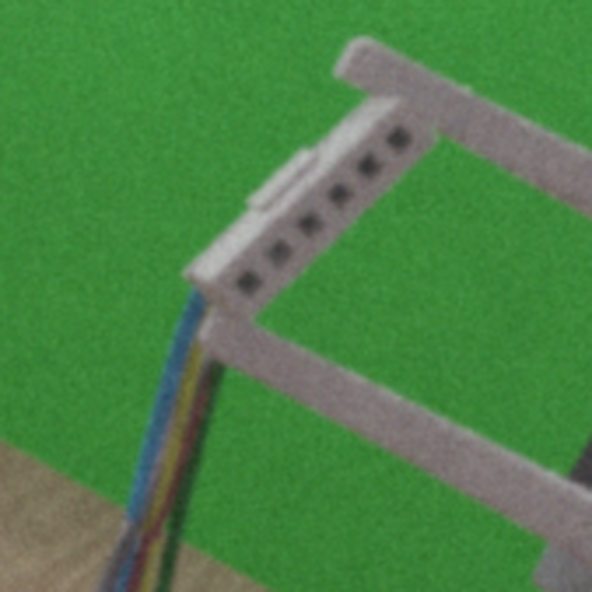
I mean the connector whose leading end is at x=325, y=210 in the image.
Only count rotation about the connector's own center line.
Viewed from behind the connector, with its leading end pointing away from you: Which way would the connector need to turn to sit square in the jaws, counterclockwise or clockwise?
clockwise
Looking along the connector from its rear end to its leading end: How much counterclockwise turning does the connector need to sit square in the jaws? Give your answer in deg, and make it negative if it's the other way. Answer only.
-20
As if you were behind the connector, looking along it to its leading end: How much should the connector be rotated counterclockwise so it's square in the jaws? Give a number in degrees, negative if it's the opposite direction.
-20
